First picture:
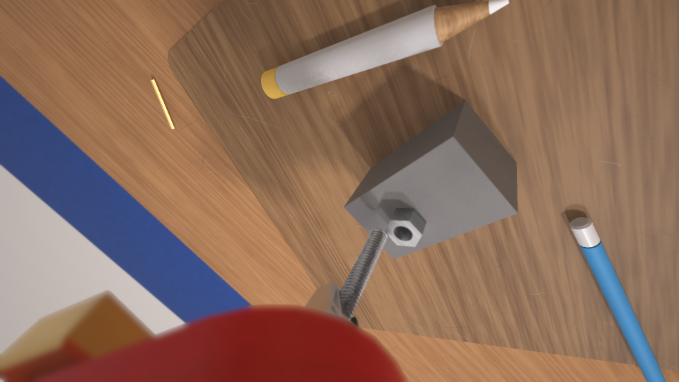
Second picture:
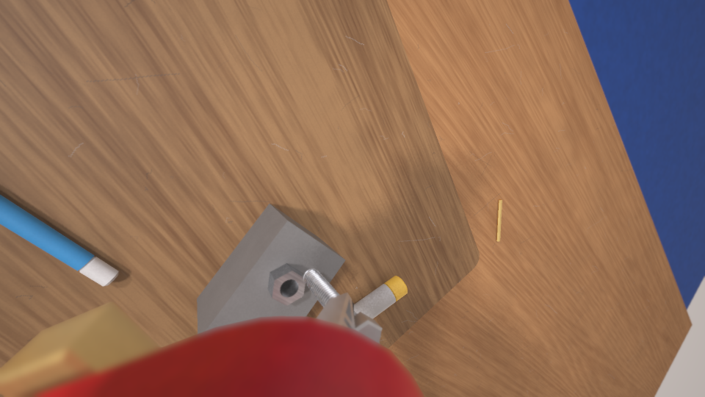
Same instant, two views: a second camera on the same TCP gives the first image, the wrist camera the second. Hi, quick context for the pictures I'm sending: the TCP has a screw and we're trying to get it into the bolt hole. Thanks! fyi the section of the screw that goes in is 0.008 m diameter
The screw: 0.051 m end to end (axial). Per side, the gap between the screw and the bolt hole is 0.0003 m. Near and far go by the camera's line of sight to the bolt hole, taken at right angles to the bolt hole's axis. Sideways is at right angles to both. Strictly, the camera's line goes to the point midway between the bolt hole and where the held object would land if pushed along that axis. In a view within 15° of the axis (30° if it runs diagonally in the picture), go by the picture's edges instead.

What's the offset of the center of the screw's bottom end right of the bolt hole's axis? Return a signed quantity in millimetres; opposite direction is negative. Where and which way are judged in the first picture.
-9.2
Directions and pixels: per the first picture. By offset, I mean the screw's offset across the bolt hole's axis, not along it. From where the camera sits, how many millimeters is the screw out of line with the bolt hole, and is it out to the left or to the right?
9.2 mm, to the left
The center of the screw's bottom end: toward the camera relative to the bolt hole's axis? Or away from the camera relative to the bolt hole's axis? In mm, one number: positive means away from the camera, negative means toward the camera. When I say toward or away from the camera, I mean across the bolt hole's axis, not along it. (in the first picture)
5.9
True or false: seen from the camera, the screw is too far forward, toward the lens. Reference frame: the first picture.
False
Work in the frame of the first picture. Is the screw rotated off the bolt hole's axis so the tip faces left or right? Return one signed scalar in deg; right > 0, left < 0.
0
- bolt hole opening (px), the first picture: [402, 233]
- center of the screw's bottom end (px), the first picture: [379, 234]
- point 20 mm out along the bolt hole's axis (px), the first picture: [389, 267]
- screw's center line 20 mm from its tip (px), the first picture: [363, 267]
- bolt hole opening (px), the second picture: [289, 288]
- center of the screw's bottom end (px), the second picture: [311, 276]
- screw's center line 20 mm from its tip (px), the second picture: [327, 296]
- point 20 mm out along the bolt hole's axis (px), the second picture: [303, 310]
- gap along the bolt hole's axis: 1.1 mm
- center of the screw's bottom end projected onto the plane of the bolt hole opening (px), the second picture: [310, 275]
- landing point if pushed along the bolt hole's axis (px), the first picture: [380, 233]
